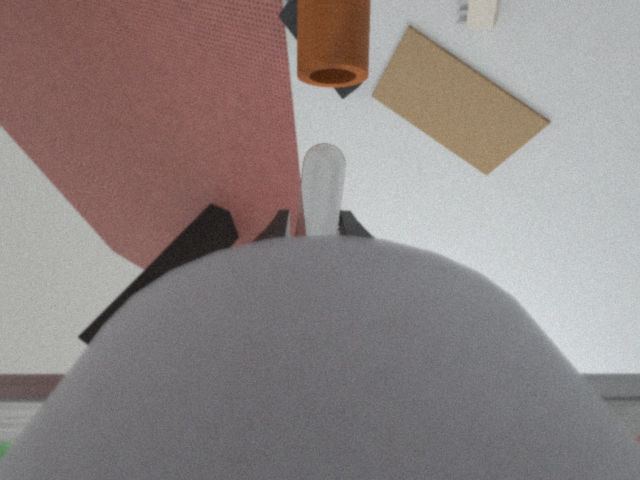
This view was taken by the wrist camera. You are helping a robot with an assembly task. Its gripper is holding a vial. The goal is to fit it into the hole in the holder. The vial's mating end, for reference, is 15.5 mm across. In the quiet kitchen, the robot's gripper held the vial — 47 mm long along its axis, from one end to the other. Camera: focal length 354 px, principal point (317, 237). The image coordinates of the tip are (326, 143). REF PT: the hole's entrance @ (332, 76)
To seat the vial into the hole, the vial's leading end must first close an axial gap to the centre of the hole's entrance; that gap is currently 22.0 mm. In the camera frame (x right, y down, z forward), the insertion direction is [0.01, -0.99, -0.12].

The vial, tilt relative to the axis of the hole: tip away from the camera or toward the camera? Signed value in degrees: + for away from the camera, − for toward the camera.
0
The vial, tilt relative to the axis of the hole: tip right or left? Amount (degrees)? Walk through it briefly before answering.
Tip at (326, 143)
30 mm back along its center line: (317, 227)
If it were straight, that would be at (325, 227)
The difference has a component of 8.1 px left
At about 2.73 px/mm, that's 8.1 / 2.73 = 3.0 mm
Its rear end leans asin(3.0 / 30) = 6° that way, so its tip points right
Answer: 6 degrees right
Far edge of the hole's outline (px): (332, 84)
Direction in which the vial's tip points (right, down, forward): [0.11, -0.99, -0.12]
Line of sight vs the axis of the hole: 73 degrees
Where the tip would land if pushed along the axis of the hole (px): (327, 79)
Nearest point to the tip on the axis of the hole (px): (331, 142)
